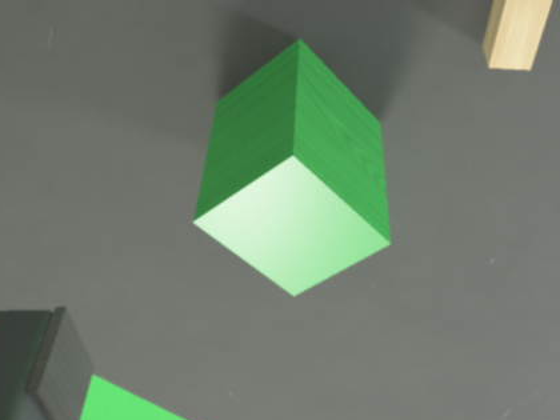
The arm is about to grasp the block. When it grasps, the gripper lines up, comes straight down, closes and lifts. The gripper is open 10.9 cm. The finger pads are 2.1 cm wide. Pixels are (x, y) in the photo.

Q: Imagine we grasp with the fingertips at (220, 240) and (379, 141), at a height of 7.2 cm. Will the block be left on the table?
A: No
